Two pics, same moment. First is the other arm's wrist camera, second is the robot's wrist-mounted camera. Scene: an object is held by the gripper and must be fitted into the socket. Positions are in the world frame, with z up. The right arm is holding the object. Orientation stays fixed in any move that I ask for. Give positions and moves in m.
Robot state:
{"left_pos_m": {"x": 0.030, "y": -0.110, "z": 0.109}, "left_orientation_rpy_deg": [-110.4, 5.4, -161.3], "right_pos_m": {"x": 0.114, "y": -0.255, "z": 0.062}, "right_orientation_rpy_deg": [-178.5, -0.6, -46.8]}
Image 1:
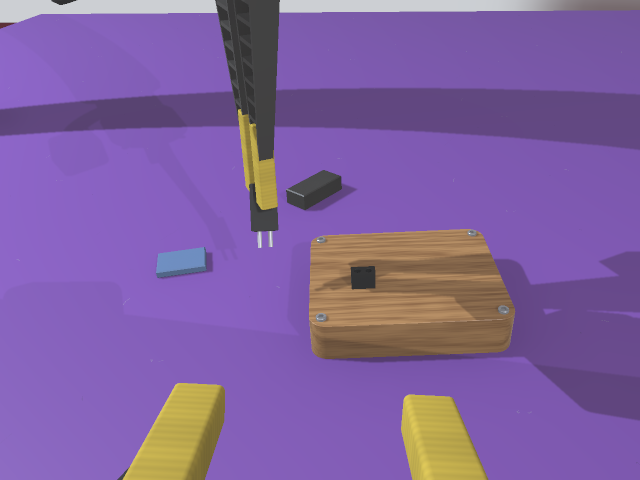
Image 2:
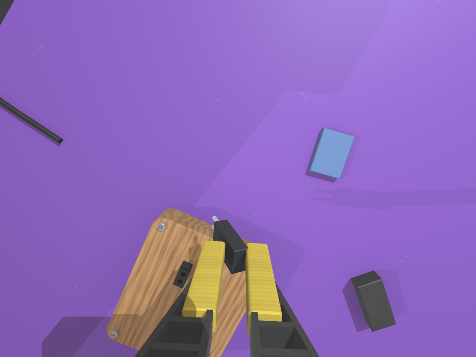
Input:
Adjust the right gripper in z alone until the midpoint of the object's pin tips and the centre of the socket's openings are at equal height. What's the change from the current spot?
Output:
{"x": 0.000, "y": 0.000, "z": -0.014}

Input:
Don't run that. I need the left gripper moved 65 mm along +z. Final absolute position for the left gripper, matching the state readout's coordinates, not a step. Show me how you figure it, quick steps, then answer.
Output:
Now at {"x": 0.030, "y": -0.110, "z": 0.109}
Move by {"x": 0.000, "y": 0.000, "z": 0.065}
x: 0.030 + 0.000 = 0.030
y: -0.110 + 0.000 = -0.110
z: 0.109 + 0.065 = 0.174
So: {"x": 0.030, "y": -0.110, "z": 0.174}
